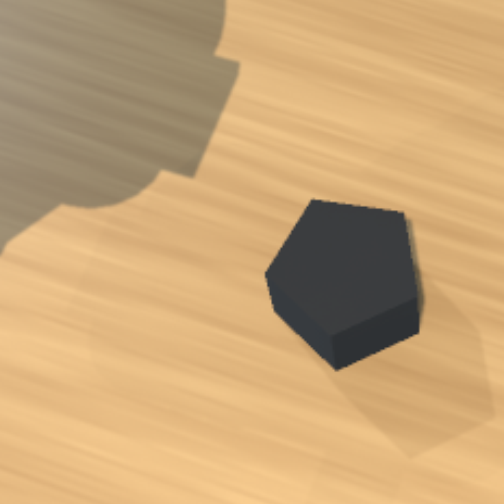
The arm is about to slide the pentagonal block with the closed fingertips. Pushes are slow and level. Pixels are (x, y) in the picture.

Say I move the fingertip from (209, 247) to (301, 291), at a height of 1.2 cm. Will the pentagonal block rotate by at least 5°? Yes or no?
Yes

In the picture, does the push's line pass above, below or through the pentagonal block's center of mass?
Below it

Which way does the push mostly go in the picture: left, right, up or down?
right
